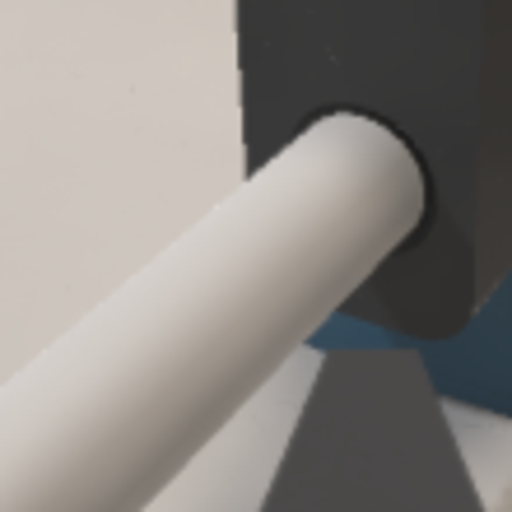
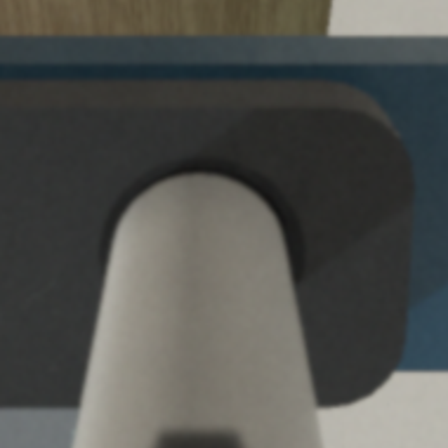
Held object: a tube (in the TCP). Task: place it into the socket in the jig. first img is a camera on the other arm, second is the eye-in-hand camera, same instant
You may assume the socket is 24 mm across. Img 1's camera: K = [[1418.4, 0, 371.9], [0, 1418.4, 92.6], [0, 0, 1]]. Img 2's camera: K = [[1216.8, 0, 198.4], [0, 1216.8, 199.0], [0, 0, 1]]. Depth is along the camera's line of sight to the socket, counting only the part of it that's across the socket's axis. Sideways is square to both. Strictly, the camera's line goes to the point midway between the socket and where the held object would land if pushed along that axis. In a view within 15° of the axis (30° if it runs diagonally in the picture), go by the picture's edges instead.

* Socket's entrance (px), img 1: [361, 180]
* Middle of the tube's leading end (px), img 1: [360, 178]
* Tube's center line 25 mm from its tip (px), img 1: [276, 258]
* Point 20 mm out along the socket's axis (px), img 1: [294, 243]
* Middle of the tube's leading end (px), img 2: [198, 256]
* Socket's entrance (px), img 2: [202, 256]
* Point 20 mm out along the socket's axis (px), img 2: [202, 314]
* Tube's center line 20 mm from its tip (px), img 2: [198, 315]
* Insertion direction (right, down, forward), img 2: [0.00, -0.30, 0.95]
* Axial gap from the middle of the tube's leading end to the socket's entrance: 0 mm
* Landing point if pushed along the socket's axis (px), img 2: [198, 256]
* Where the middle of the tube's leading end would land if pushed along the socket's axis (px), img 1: [361, 178]
